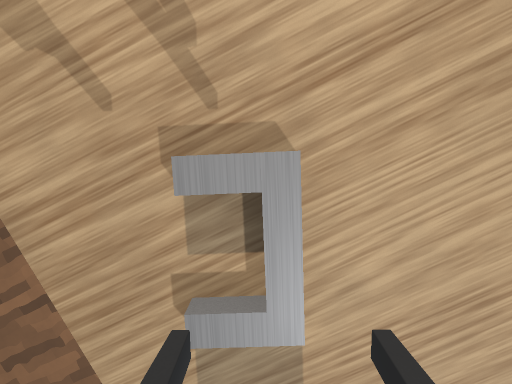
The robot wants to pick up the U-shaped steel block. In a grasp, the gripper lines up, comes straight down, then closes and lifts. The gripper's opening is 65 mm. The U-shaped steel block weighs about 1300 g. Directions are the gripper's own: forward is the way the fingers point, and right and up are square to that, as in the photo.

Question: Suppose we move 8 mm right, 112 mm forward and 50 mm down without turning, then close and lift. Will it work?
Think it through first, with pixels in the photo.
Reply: Open fingertips: [239, 307] and [323, 307]
Their height above the table: 5 mm
Way in: a finger hits the U-shaped steel block at [236, 329].
Answer: No.

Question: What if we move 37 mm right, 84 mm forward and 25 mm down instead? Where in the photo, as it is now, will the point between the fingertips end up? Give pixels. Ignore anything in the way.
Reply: [327, 295]

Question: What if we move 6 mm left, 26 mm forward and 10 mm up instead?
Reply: [262, 286]

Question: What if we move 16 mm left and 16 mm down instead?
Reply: [237, 383]
